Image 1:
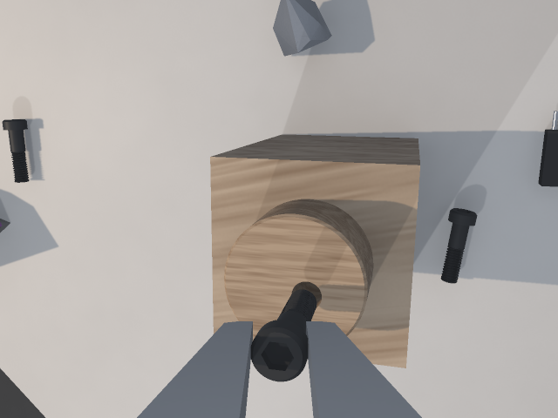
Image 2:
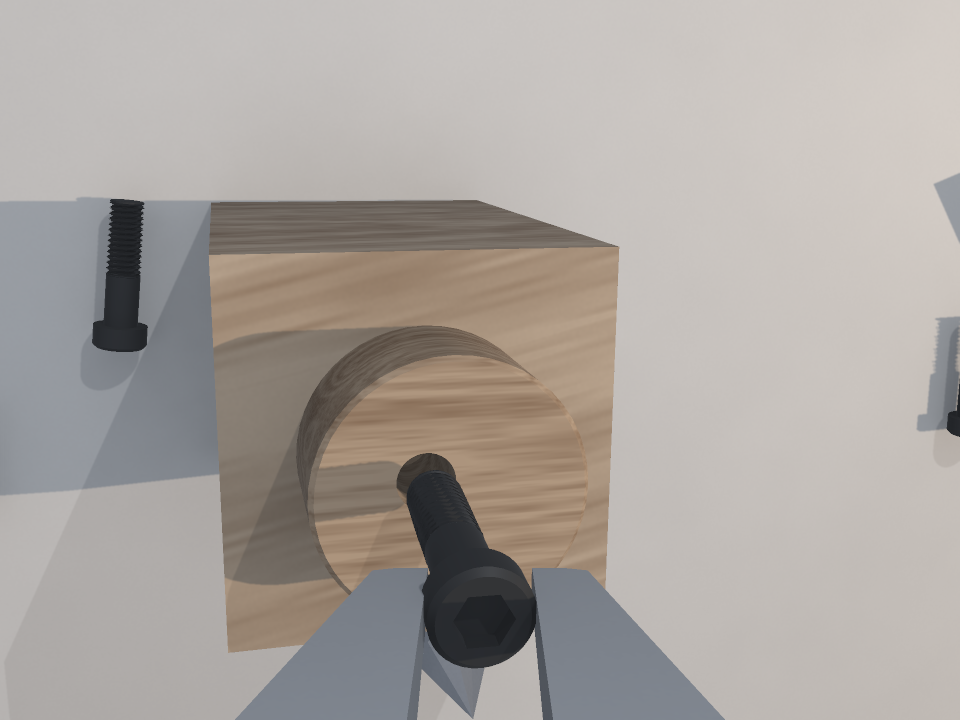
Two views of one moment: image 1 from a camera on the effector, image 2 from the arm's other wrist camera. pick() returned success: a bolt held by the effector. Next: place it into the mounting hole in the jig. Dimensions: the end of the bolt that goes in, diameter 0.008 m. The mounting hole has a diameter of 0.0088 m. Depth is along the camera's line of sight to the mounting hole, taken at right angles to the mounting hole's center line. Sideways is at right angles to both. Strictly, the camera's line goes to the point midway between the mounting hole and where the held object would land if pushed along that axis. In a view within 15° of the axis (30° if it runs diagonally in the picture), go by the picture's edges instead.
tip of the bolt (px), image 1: (303, 302)
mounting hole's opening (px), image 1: (306, 296)
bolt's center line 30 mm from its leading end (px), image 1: (281, 346)
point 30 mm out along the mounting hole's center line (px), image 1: (281, 342)
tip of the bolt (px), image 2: (433, 495)
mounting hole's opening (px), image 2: (426, 482)
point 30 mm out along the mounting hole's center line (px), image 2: (475, 567)
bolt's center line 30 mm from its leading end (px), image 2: (475, 599)
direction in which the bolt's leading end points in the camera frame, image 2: [-0.20, -0.27, 0.94]
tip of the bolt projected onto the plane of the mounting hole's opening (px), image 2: (426, 482)
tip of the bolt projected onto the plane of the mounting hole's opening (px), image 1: (306, 295)
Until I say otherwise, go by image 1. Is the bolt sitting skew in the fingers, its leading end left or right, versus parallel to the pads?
right
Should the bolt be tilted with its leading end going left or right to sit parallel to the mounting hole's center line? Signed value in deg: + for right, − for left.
+1.0
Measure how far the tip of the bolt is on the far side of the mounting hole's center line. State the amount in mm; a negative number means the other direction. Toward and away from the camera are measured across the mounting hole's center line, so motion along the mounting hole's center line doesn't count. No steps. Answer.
-0.1
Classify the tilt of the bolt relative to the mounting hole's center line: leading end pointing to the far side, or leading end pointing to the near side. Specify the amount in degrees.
far side, 3.6°
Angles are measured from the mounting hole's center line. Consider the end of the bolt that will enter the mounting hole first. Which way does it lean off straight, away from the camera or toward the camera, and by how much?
Away from the camera, 3.6°
